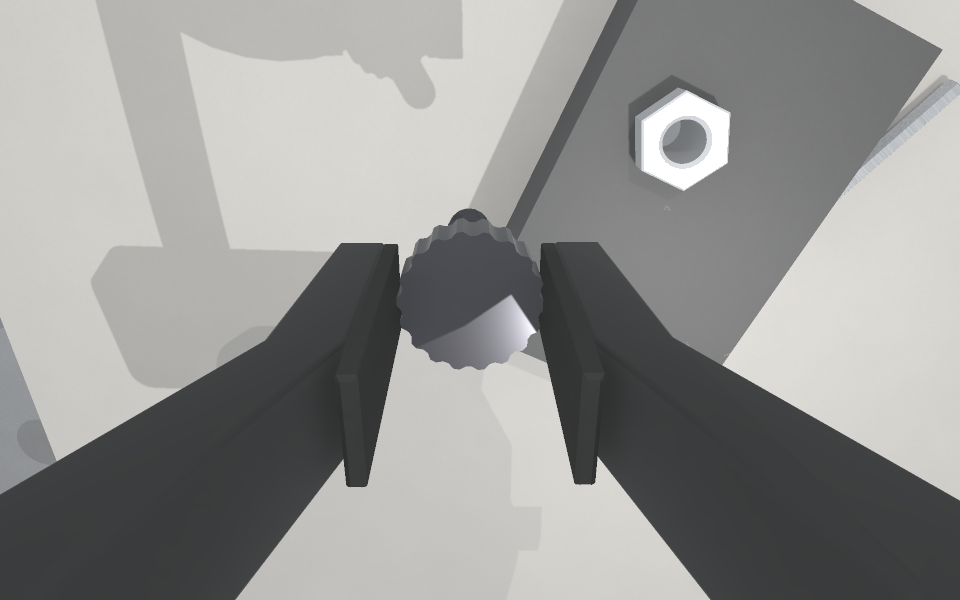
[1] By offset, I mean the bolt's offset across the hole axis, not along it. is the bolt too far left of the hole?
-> yes
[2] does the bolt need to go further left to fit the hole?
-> no
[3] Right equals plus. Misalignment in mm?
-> -42.0 mm
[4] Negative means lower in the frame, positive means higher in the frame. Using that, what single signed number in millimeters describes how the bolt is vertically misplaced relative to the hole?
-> -13.2 mm
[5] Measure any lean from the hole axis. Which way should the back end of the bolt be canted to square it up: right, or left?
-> It should be canted left.
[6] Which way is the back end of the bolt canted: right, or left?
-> It's canted right.
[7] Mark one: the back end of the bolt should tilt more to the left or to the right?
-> left
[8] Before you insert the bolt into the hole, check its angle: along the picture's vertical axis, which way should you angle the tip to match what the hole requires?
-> Up
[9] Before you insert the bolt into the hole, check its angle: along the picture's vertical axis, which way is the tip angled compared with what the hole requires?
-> Down
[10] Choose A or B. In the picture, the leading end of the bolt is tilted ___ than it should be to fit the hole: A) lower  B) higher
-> A
